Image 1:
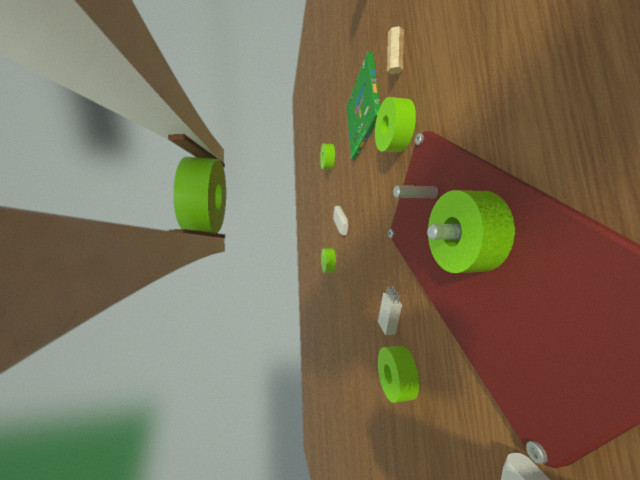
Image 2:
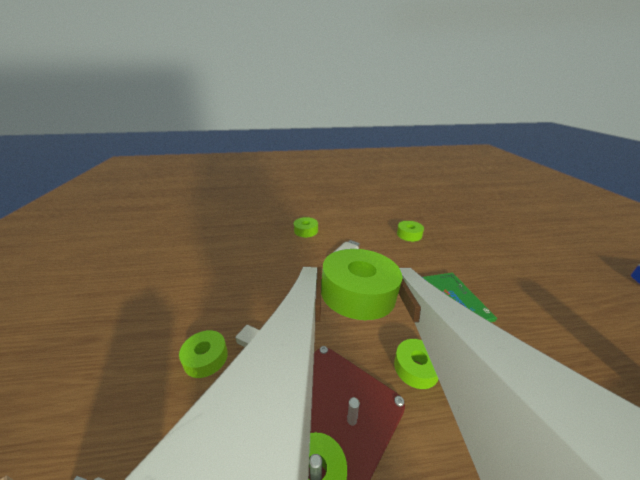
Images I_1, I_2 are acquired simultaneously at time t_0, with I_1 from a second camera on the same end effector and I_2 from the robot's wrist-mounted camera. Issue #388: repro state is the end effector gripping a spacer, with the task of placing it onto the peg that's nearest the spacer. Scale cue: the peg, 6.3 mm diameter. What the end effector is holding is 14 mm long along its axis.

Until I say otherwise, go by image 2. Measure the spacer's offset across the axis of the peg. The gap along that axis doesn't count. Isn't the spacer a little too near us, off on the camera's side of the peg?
No
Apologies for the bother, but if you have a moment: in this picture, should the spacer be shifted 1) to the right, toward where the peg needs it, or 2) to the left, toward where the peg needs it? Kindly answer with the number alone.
1
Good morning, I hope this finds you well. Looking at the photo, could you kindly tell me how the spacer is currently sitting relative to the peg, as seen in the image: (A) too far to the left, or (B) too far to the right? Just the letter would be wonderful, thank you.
A
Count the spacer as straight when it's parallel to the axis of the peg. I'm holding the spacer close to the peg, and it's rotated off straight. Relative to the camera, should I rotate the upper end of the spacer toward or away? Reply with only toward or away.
toward
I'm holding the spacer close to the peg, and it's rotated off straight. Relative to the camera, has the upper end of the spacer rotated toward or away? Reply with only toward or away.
away
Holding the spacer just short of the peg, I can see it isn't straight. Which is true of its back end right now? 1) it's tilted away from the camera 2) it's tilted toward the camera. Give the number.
1
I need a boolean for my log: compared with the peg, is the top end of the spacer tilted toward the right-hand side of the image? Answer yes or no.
yes
